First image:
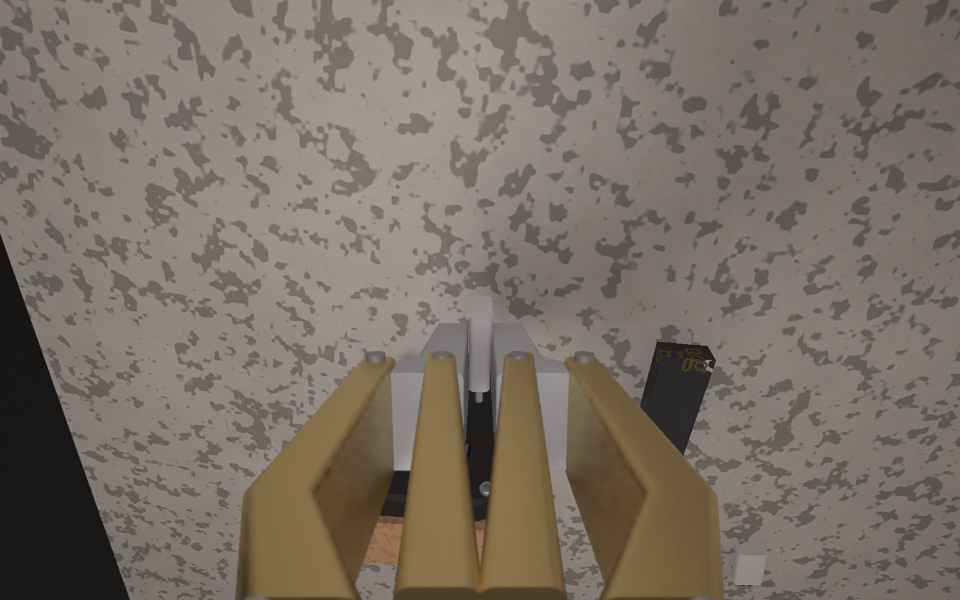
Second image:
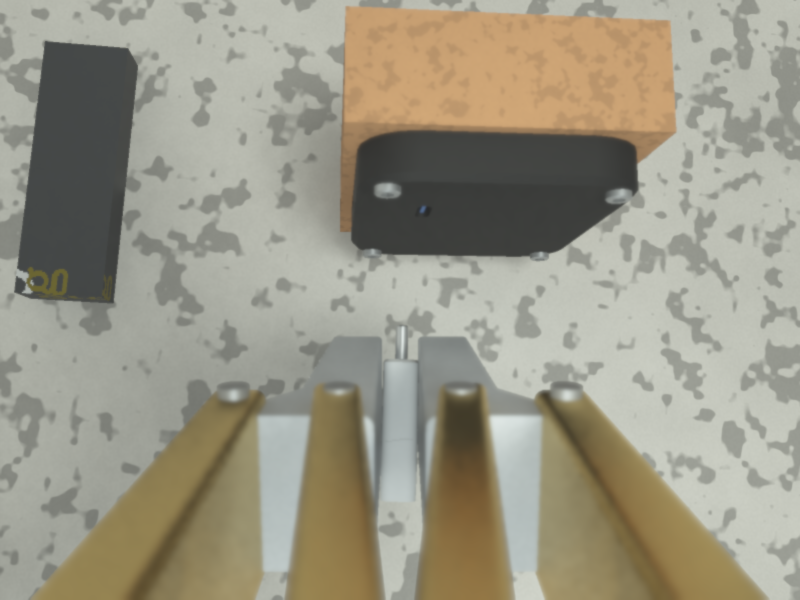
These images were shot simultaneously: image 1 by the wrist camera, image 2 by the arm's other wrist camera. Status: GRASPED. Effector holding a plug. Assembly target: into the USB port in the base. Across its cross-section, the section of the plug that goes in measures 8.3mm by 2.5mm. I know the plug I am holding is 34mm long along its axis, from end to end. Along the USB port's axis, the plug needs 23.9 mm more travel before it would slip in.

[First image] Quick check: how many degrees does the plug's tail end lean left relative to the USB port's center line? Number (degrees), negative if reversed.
-1
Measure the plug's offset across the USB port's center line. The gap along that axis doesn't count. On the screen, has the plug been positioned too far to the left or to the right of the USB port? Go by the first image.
It has been positioned too far to the right.
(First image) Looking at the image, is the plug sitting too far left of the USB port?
No
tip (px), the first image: (478, 394)
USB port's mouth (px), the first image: (466, 449)
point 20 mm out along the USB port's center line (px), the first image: (465, 405)
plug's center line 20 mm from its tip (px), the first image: (480, 345)
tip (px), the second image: (402, 327)
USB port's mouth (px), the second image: (423, 211)
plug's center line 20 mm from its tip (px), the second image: (399, 427)
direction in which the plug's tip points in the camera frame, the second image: [0.03, -0.99, 0.15]
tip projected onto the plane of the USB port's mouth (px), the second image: (402, 212)
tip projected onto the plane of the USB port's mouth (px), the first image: (478, 447)
